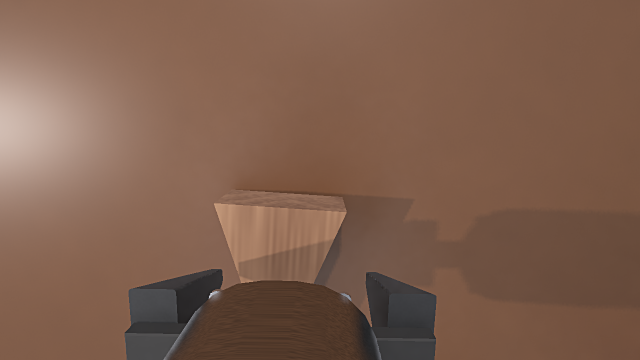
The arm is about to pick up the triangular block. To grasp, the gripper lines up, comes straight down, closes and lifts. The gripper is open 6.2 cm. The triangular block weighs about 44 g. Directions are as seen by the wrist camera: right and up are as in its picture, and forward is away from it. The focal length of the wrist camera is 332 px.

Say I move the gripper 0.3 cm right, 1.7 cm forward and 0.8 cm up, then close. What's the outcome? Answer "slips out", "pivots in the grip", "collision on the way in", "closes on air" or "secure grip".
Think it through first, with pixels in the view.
Open fingertips: (239, 248) and (367, 250)
Their height above the table: 2.0 cm
Way in: a finger hits the triangular block at (233, 260).
Answer: collision on the way in
